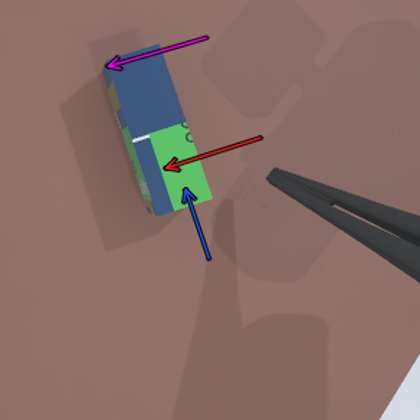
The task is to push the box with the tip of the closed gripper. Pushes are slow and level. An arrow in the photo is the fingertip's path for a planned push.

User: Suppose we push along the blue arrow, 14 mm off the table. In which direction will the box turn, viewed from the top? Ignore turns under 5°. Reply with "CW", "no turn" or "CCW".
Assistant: no turn
